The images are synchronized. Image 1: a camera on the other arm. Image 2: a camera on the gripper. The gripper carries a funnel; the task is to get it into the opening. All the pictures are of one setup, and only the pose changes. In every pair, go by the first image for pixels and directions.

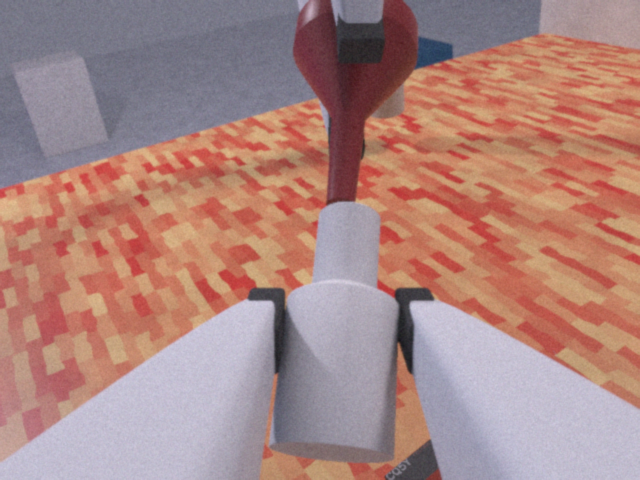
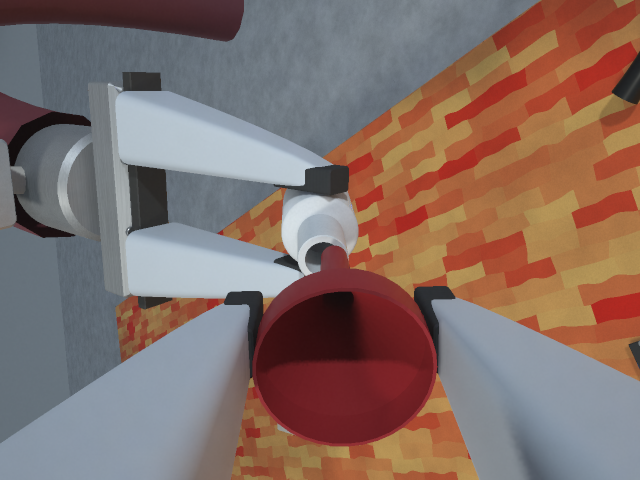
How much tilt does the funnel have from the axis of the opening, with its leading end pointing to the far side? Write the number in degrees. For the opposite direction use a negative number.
1.6

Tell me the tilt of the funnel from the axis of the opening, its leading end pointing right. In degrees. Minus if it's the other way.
-0.3

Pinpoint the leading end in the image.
(340, 204)

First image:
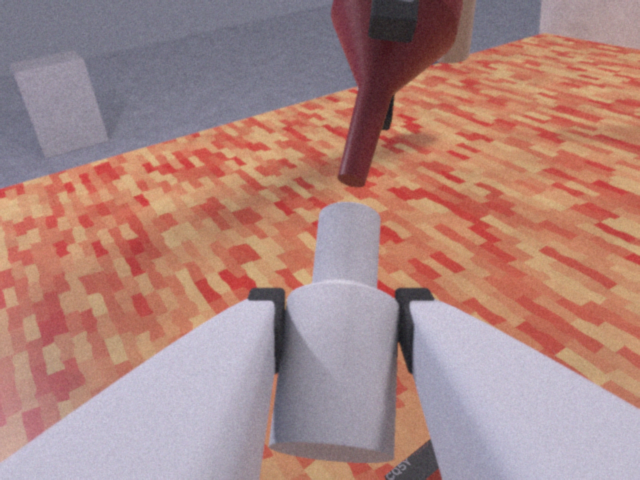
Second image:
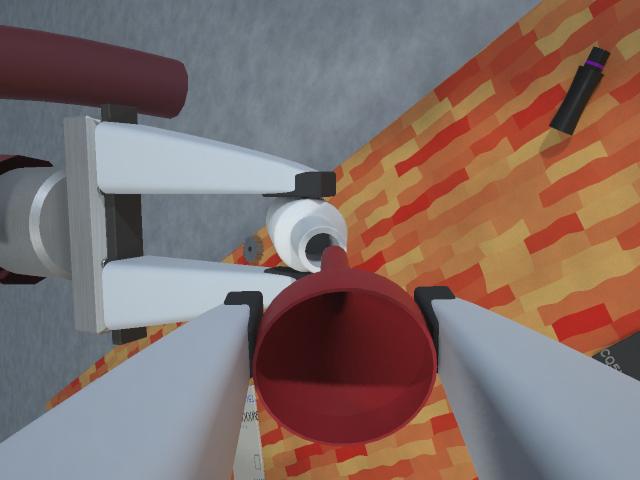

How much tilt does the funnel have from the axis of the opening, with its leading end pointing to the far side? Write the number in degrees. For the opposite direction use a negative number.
8.7

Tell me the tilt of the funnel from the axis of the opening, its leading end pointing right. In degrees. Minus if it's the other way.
-9.6

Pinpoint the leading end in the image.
(351, 180)

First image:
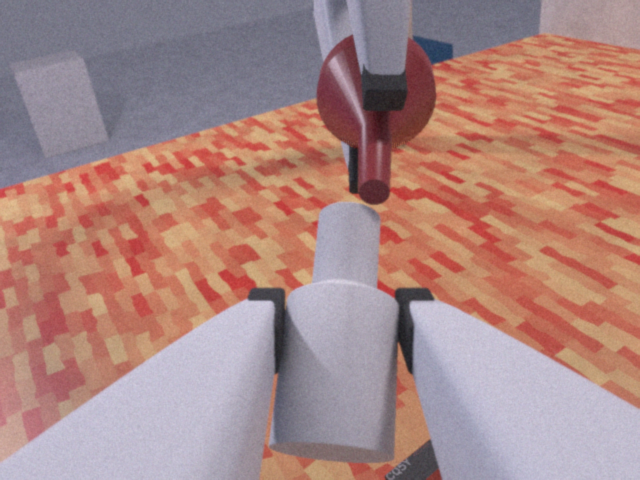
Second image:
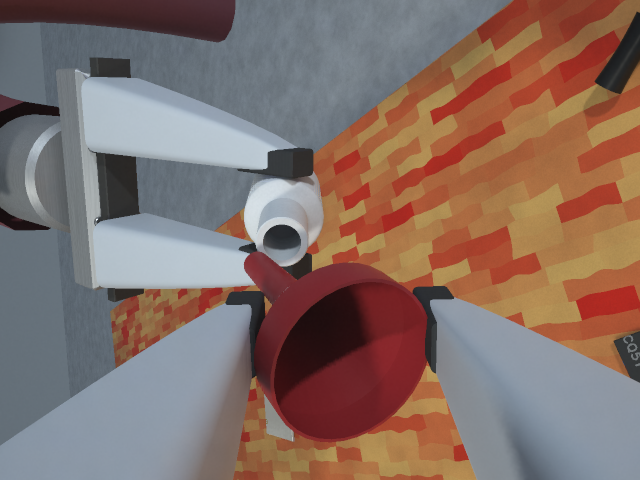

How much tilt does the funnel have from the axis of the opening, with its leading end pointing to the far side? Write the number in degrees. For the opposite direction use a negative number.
-23.4

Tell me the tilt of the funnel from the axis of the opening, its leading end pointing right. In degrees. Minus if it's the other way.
0.9

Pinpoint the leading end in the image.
(374, 192)

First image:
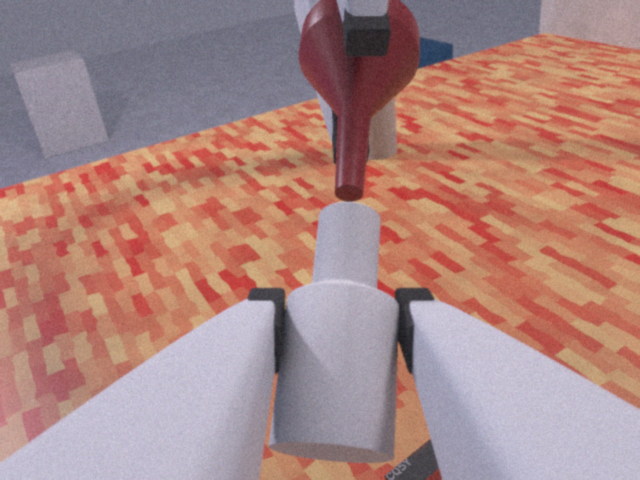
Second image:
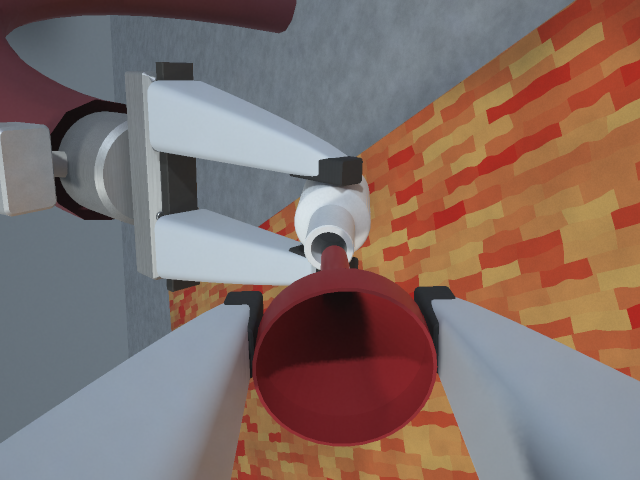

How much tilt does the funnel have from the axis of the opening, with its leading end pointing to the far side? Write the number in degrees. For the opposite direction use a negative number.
-4.5

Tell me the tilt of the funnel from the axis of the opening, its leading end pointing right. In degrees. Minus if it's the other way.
0.5

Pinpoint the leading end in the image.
(348, 193)
